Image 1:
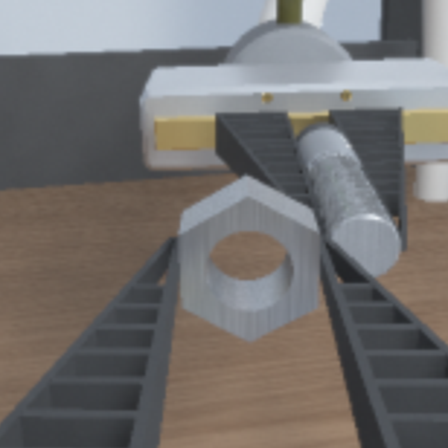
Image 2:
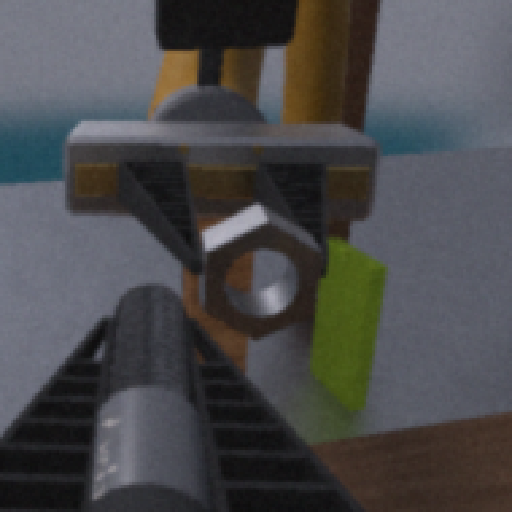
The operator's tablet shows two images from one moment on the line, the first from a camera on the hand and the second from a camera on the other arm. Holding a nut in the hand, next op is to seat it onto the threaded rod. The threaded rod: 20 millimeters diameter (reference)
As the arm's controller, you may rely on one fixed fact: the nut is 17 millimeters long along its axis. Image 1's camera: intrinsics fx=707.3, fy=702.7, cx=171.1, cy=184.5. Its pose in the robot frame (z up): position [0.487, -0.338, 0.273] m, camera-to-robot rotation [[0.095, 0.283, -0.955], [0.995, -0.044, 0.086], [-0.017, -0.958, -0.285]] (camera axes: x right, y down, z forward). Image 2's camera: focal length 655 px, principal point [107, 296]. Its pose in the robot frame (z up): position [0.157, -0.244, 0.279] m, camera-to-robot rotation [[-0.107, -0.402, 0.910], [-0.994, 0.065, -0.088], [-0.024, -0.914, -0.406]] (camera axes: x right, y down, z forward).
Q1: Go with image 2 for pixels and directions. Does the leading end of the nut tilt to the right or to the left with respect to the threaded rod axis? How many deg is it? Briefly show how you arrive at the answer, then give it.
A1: Leading end at [261, 283]
10 mm back along its center line: [256, 270]
If it were straight, that would be at [256, 271]
The difference has a component of 0.3 px to the right
At about 3.46 px/mm, that's 0.3 / 3.46 = 0.1 mm
Its tail end leans asin(0.1 / 10) = 1° that way, so its leading end points to the left
Final answer: left, 1°

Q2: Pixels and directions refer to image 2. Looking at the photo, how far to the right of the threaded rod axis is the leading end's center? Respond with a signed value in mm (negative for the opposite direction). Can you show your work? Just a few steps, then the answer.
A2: Leading end at [261, 283], threaded rod at [150, 314]
Gap along the axis ≈ 10.0 mm
Pushed straight on, it lands at [267, 296]
Its miss has a component of 118.4 px to the right
Scale that way ≈ 3.74 px/mm
Offset = 118.4 / 3.74 = 31.7 mm
Final answer: 31.7

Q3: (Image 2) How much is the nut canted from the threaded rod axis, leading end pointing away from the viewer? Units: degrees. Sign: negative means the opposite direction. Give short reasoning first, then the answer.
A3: Leading end at [261, 283]
10 mm back along its center line: [256, 270]
If it were straight, that would be at [256, 271]
The difference has a component of 1.1 px toward the viewer
At about 3.17 px/mm, that's 1.1 / 3.17 = 0.3 mm
Its tail end leans asin(0.3 / 10) = 2° that way, so its leading end points away from the viewer
Final answer: 2

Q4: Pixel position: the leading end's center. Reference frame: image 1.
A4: [247, 244]

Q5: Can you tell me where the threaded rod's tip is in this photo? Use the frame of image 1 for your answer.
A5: [363, 249]

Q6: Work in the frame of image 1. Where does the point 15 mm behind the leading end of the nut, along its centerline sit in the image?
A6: [248, 268]

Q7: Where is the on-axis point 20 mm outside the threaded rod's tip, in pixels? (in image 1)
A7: [378, 283]

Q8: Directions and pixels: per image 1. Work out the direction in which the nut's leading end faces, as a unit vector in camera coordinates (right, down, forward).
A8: [0.08, -0.29, 0.95]

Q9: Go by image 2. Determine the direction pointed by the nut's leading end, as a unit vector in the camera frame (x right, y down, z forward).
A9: [-0.07, 0.40, -0.91]

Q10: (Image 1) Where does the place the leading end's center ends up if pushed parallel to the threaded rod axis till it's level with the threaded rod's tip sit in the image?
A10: [246, 229]
